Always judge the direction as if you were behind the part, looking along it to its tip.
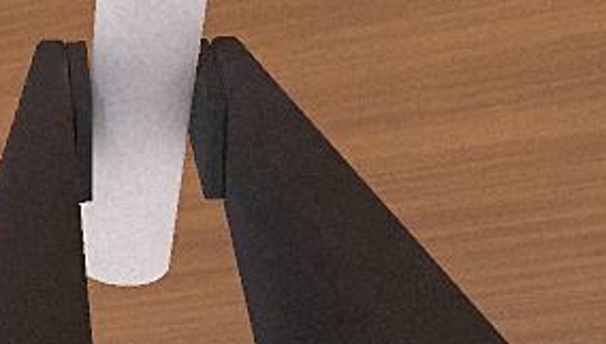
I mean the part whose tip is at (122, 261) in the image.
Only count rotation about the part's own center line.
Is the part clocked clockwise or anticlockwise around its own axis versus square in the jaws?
clockwise
